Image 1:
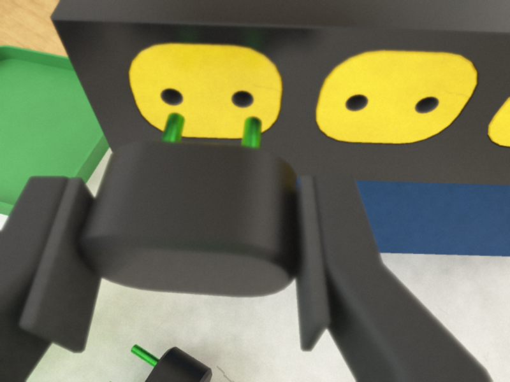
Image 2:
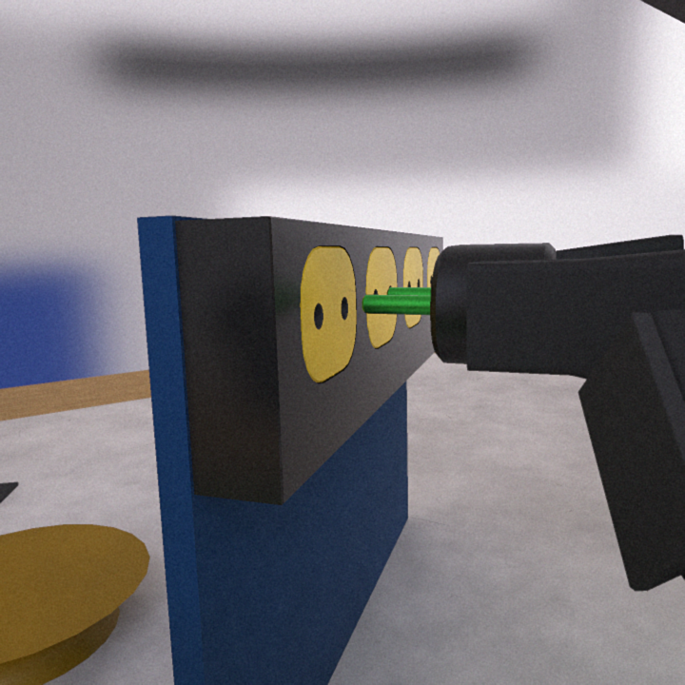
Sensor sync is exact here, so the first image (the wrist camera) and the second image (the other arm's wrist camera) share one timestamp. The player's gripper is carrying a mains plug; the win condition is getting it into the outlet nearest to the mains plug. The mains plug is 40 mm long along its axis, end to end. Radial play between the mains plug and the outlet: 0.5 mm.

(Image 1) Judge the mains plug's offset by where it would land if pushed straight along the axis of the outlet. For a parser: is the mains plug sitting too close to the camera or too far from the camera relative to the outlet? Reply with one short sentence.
It is too close to the camera.

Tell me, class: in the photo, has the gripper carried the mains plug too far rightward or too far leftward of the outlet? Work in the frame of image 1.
It has carried it too far rightward.

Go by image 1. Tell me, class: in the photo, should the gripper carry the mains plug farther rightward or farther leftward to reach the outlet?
It should carry it farther leftward.

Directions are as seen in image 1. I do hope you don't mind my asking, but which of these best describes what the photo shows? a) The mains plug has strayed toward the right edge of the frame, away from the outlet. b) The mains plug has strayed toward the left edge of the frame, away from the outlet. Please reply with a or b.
a

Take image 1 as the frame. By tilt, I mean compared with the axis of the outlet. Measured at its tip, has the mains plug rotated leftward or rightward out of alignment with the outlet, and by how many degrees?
Rightward, 3°

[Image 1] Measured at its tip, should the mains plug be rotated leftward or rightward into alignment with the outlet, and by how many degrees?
Leftward, 3°

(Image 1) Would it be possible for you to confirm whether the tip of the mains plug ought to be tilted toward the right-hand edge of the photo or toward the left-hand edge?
It ought to be tilted toward the left-hand edge.
